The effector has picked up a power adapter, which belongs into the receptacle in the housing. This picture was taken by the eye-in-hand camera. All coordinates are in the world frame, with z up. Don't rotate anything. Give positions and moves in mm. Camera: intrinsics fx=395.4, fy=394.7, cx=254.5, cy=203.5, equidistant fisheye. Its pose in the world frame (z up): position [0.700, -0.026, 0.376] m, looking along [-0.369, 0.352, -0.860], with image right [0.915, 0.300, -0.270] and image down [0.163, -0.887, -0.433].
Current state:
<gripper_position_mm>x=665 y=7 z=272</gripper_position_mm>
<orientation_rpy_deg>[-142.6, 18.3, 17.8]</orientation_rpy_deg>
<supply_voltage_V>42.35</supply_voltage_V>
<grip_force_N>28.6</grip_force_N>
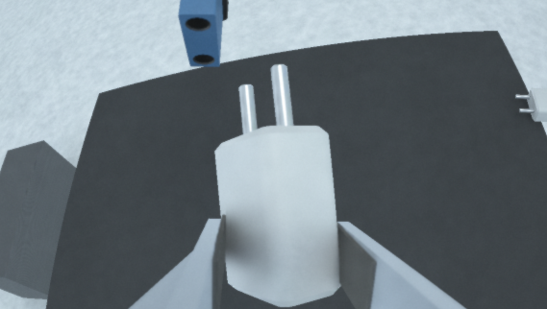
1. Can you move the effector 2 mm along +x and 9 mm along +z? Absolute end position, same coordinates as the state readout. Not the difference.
x=667 y=7 z=281
